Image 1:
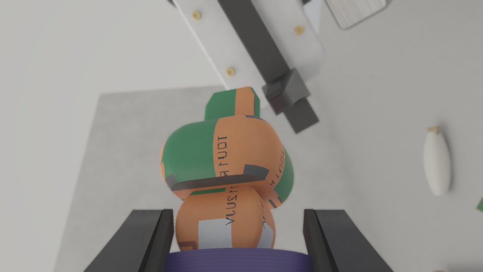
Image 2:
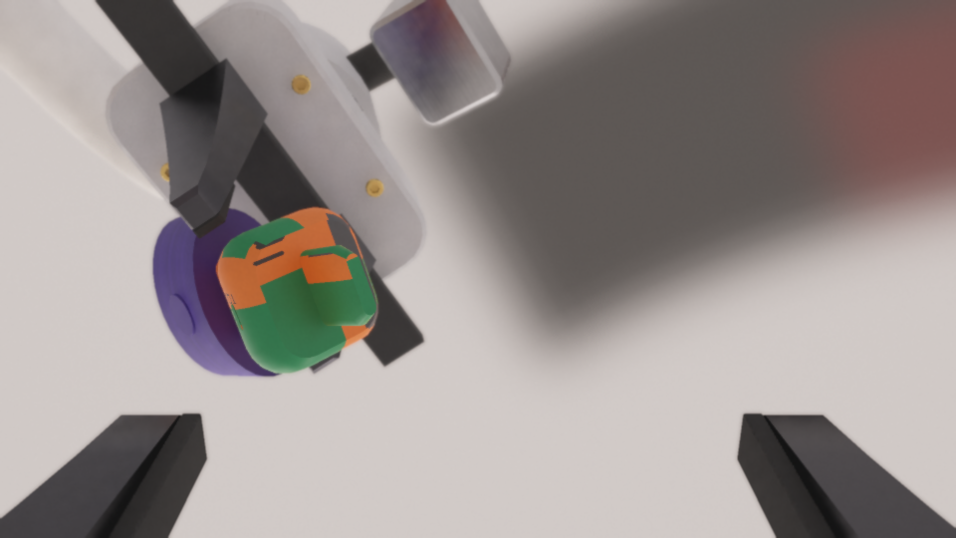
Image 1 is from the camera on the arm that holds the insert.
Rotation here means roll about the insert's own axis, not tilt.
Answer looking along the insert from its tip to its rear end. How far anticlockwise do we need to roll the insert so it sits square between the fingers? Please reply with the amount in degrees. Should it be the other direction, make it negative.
+20
